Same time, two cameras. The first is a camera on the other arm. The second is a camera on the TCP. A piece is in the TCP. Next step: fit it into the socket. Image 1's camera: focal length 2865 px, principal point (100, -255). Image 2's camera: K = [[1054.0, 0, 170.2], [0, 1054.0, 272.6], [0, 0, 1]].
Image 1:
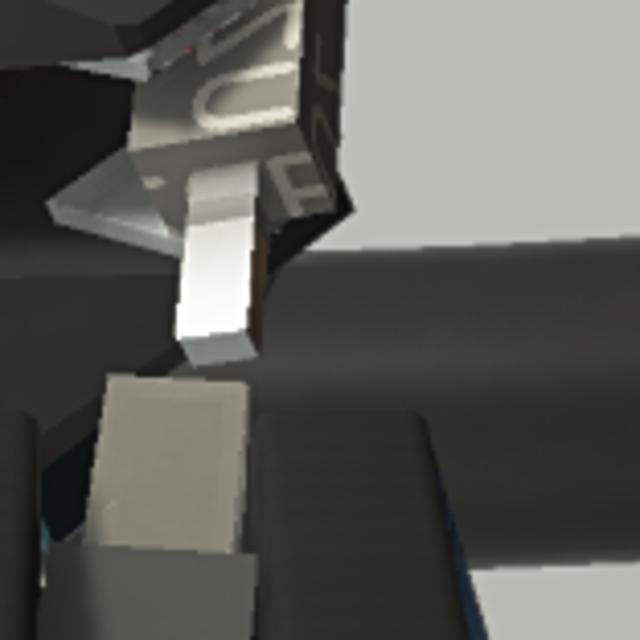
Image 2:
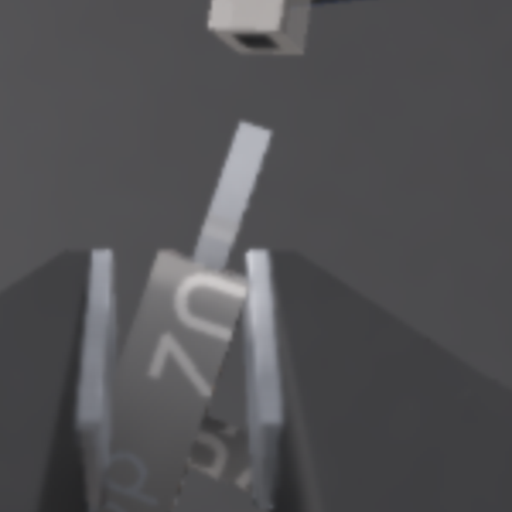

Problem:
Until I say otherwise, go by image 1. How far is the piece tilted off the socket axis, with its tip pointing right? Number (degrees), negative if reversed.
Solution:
1
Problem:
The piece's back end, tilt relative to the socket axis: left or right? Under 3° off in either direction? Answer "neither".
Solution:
neither
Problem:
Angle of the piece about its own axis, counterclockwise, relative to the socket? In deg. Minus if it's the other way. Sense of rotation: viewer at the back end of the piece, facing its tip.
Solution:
-18
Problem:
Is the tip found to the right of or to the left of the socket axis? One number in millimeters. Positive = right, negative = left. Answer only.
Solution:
2
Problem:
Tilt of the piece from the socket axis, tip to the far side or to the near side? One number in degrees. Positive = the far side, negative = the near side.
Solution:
12
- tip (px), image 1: (218, 347)
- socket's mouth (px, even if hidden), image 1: (178, 423)
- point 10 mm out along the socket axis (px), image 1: (191, 314)
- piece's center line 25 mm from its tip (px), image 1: (242, 54)
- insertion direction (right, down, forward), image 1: [-0.11, 0.46, -0.88]
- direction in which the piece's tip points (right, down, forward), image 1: [-0.10, 0.63, -0.77]
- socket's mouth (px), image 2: (256, 41)
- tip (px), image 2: (256, 129)
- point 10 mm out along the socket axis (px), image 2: (240, 148)
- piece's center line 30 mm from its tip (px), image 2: (151, 428)
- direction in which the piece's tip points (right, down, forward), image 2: [0.33, -0.94, -0.06]
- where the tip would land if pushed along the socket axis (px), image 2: (268, 47)
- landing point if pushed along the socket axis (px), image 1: (209, 432)
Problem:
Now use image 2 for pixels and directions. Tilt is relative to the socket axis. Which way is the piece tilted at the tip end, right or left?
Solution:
Right
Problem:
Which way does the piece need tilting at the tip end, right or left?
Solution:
Left
